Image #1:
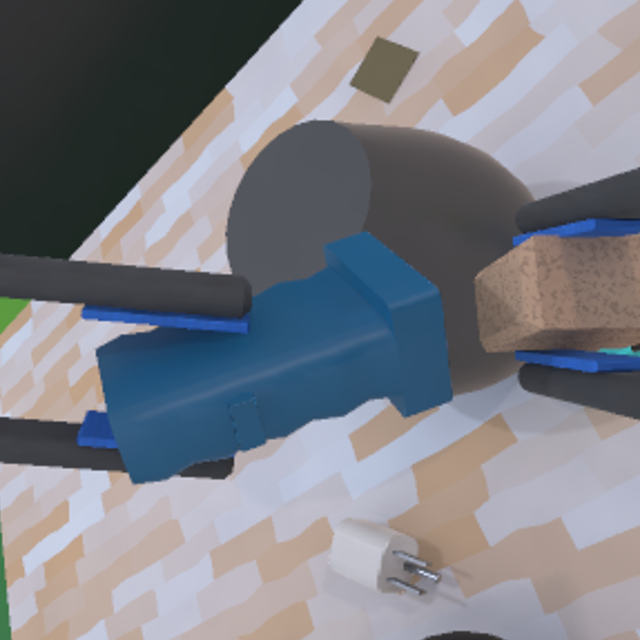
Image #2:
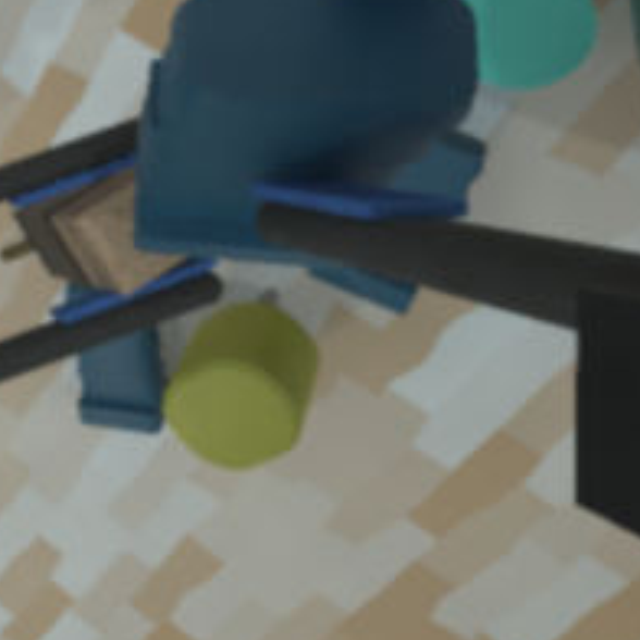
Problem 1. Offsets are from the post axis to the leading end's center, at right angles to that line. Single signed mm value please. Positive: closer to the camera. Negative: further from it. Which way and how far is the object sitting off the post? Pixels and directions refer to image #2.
-8.9

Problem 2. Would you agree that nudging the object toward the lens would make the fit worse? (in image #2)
No

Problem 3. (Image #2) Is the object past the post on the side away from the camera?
Yes

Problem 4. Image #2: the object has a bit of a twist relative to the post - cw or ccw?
cw

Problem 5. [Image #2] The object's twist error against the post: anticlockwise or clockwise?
The twist error is clockwise.

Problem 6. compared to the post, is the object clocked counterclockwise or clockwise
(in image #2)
clockwise

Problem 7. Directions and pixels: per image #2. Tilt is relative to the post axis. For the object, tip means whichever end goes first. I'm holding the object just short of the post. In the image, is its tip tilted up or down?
Down

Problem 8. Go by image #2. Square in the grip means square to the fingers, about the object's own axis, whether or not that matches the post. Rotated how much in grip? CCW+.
-4.8°

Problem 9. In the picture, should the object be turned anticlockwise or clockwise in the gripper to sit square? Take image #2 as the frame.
anticlockwise

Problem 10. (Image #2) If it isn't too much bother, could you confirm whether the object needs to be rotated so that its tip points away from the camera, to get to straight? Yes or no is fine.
No

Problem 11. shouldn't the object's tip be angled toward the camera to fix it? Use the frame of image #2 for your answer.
yes

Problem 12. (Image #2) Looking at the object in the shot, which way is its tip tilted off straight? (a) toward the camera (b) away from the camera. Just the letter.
b

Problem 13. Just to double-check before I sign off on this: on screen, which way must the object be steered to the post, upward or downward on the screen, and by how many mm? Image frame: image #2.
Downward, 5.6 mm
